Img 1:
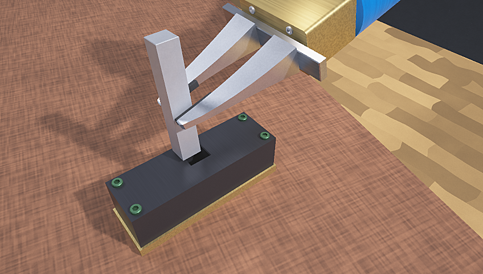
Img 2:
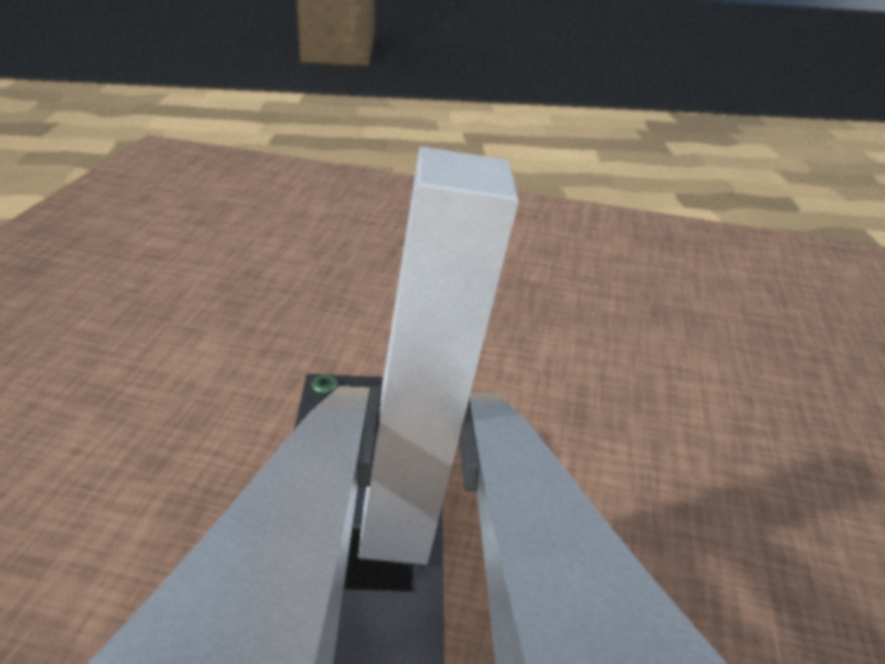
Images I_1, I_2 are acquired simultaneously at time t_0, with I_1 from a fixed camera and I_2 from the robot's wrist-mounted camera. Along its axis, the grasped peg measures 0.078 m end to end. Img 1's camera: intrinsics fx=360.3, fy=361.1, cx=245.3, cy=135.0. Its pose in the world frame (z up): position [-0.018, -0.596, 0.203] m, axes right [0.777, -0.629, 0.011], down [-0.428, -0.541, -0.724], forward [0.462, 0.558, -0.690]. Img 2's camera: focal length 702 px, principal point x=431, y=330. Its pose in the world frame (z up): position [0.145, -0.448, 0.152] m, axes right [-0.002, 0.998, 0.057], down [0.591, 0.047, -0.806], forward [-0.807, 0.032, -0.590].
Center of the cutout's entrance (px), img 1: x=194, y=153
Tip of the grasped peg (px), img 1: x=186, y=151
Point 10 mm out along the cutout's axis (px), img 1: x=193, y=142
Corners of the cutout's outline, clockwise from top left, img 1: x=179, y=152, x=197, y=142, x=210, y=154, x=191, y=165
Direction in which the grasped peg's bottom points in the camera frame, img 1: [0.06, 0.77, 0.64]
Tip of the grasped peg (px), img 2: x=394, y=534
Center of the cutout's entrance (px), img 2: x=378, y=556
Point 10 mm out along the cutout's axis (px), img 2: x=379, y=523
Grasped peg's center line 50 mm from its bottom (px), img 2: x=434, y=333
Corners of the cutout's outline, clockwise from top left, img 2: x=345, y=525, x=415, y=527, x=413, y=589, x=338, y=587
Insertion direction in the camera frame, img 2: [-0.06, 0.81, 0.59]
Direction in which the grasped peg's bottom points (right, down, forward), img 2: [-0.16, 0.80, 0.57]
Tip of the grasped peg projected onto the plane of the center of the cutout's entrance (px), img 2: x=394, y=540
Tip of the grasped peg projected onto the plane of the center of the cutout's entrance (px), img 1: x=187, y=153
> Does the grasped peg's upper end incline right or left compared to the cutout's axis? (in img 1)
Left
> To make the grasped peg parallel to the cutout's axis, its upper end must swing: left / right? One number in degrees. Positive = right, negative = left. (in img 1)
3.4
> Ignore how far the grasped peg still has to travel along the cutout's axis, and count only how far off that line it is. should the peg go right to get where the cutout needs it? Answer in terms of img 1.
yes
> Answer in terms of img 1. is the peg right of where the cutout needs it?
no
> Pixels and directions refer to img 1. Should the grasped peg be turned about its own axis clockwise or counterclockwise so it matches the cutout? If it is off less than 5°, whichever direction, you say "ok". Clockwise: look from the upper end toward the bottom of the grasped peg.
ok
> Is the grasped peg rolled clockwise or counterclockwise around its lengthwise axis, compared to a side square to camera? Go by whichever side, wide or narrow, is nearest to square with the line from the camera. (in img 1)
Counterclockwise
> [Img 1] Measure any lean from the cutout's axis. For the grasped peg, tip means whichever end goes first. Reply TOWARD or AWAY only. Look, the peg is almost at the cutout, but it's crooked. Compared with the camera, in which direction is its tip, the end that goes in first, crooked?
TOWARD
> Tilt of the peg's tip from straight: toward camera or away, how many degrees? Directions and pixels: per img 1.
Toward, 4.8°
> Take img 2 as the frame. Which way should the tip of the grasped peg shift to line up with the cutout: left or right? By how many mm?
Left, 3.0 mm
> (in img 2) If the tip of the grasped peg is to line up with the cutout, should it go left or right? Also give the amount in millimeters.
Left, 3.0 mm
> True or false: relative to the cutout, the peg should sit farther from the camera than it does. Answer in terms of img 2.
False
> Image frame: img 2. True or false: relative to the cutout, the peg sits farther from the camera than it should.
True
